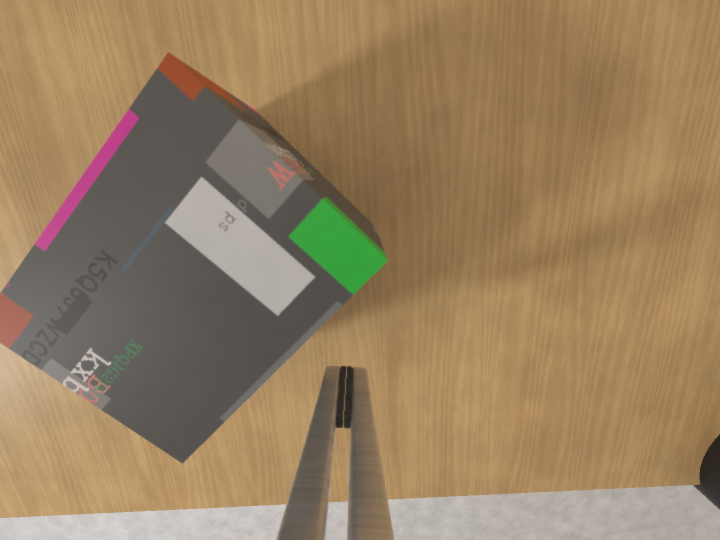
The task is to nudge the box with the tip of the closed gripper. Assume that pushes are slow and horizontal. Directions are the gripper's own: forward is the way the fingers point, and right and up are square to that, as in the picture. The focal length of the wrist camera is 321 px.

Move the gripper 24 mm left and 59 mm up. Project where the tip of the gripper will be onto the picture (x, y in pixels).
(292, 230)

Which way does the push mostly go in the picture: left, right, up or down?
up

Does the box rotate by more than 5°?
Yes

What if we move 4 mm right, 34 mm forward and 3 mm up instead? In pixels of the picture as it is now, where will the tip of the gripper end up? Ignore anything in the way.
(355, 329)

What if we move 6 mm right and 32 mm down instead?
(354, 433)
